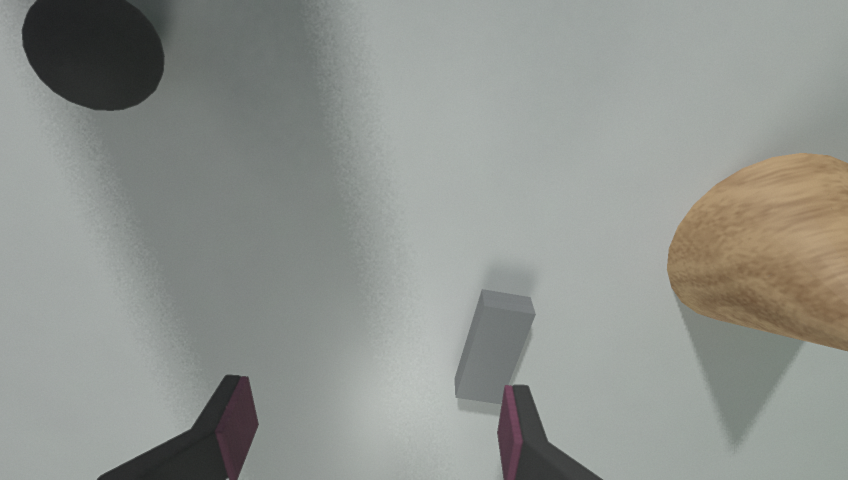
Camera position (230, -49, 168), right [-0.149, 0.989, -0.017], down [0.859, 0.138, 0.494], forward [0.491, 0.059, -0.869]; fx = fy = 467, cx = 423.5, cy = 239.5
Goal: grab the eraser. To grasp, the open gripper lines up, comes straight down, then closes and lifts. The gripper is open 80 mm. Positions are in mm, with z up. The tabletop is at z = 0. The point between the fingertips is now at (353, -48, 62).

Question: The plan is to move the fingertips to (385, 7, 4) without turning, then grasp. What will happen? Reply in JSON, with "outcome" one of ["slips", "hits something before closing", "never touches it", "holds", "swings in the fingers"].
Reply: {"outcome": "holds"}

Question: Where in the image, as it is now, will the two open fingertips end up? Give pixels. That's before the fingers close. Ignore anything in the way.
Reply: (413, 363) and (582, 369)
